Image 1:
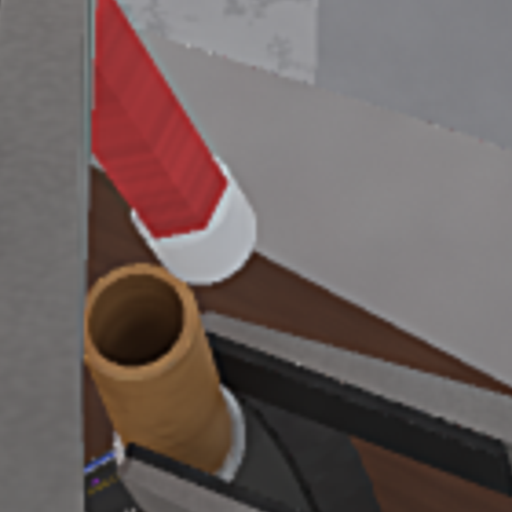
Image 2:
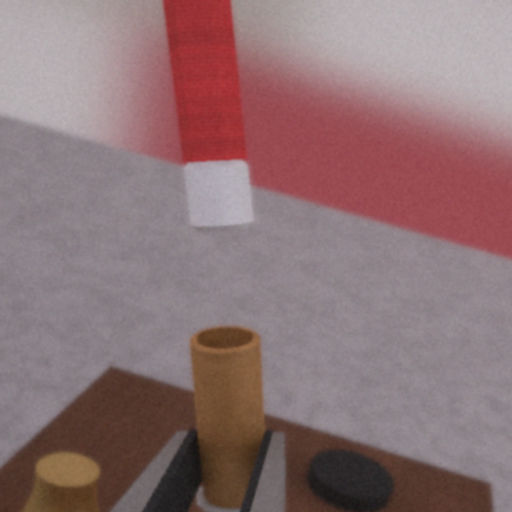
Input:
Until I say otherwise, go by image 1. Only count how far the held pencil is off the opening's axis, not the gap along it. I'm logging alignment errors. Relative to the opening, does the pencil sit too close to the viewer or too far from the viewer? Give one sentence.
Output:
It sits too close to the viewer.
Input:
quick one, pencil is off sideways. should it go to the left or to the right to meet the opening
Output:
to the left
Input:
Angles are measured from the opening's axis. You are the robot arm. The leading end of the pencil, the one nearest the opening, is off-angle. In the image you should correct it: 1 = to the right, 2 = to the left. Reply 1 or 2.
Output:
2
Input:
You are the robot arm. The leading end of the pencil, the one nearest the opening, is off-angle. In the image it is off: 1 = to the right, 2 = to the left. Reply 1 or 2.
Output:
1
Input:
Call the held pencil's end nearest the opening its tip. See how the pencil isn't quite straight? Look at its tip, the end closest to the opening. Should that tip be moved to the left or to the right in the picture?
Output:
Left
